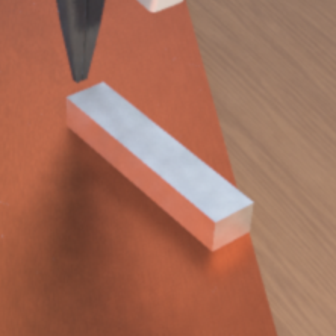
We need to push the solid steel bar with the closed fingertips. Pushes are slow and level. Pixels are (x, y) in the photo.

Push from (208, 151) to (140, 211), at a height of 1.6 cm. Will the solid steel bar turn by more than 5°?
Yes.
